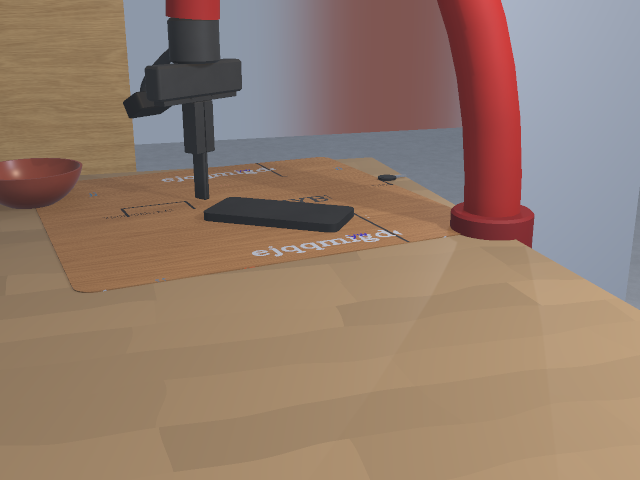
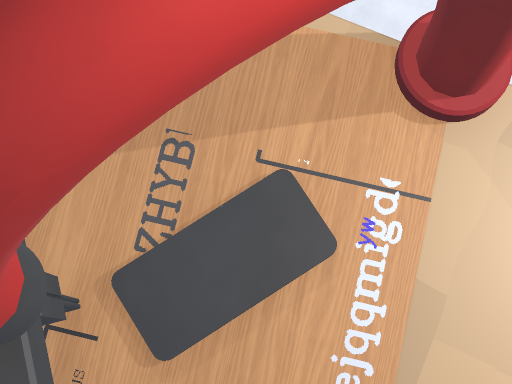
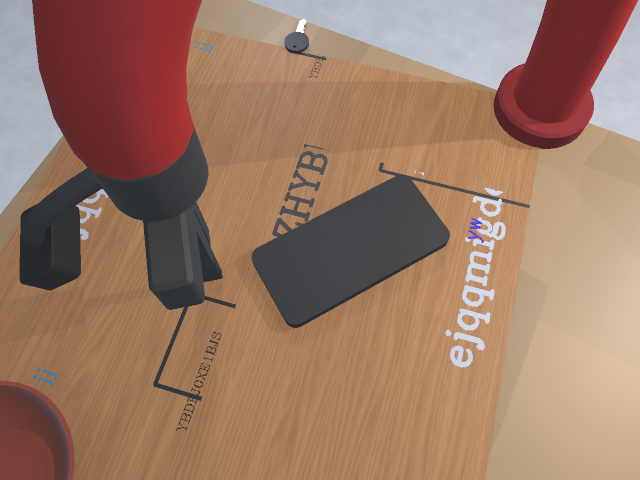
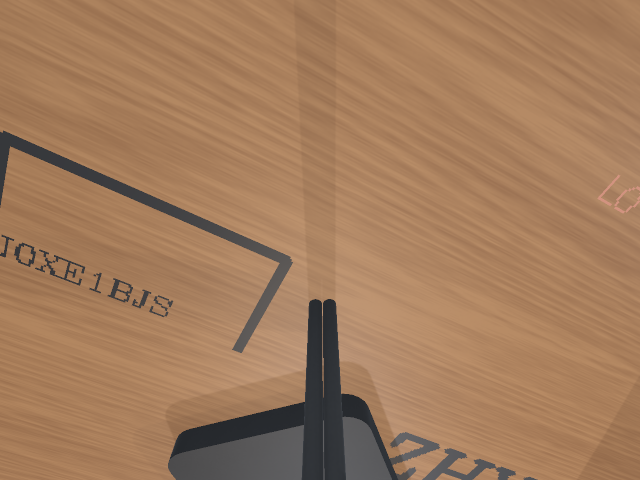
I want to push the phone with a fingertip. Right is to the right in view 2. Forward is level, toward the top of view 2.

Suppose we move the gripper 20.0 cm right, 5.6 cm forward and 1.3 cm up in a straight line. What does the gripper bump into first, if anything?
The phone
